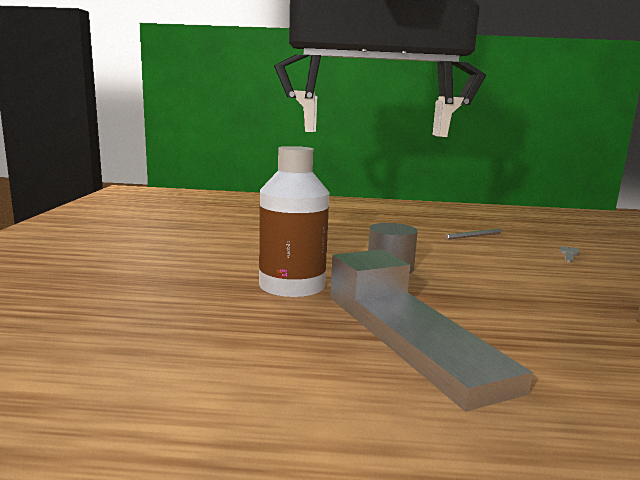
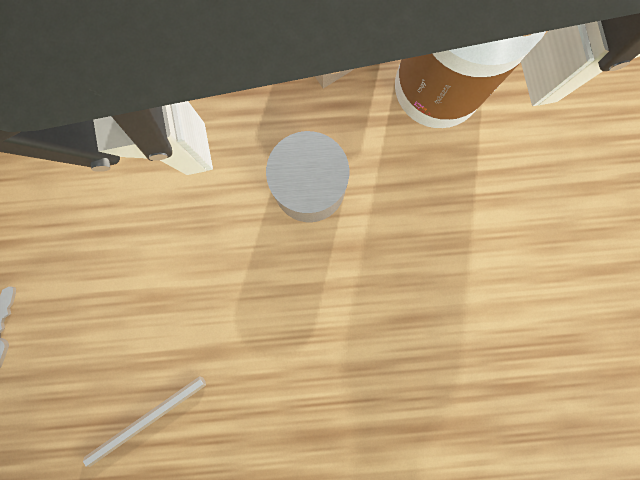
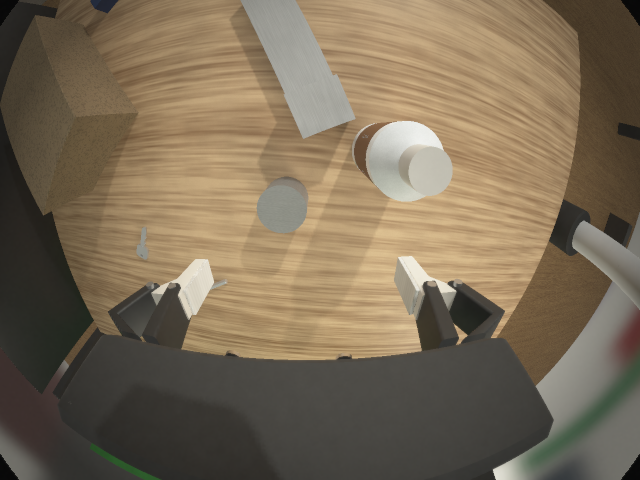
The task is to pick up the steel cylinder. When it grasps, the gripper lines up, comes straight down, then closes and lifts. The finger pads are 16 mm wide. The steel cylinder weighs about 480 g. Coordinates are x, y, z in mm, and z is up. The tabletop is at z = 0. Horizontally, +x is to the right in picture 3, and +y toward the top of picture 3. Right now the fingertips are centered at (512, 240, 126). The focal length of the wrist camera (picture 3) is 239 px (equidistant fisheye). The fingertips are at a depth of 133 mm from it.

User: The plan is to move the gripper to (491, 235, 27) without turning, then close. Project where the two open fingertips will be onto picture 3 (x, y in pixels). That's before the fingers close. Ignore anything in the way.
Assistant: (230, 219) and (342, 217)

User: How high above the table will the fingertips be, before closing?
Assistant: 27 mm

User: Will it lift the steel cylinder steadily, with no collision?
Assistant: Yes
